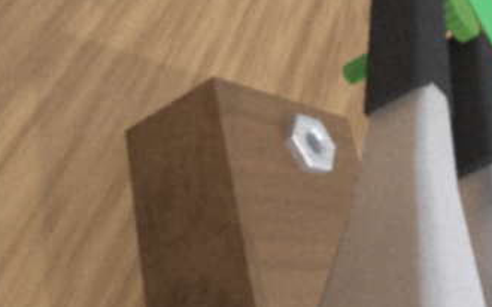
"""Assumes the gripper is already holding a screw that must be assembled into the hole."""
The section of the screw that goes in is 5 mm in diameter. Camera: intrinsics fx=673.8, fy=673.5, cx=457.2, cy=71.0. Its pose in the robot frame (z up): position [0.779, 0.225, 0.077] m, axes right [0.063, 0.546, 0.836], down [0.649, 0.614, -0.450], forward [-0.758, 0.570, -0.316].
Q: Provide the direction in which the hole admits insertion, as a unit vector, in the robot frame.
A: [0.00, 0.00, -1.00]

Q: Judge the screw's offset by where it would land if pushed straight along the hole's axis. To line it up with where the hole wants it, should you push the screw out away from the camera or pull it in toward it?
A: Pull in

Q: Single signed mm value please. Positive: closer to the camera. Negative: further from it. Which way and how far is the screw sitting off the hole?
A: -8.2

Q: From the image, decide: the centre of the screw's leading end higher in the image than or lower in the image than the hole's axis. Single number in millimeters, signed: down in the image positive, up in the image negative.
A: -9.0

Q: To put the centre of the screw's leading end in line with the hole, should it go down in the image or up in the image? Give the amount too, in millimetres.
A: 9.0 mm down

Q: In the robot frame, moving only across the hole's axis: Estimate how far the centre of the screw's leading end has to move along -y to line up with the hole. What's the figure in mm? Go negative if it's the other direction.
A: -2.8

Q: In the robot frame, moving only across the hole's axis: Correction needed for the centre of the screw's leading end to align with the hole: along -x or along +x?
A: +x

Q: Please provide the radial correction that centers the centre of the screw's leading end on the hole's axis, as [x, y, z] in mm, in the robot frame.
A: [11.8, 2.8, 0.0]

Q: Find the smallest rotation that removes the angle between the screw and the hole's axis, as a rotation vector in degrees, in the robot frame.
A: [0, 0, 0]

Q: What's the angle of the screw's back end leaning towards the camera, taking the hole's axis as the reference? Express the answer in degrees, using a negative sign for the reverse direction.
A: 0.2
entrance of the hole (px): (315, 141)
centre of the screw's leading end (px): (348, 75)
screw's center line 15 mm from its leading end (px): (404, 43)
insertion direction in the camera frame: [-0.84, 0.45, 0.32]
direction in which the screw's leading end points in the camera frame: [-0.83, 0.45, 0.32]
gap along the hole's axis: 10.1 mm
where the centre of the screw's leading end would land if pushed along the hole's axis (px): (312, 95)
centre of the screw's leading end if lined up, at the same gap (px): (353, 121)
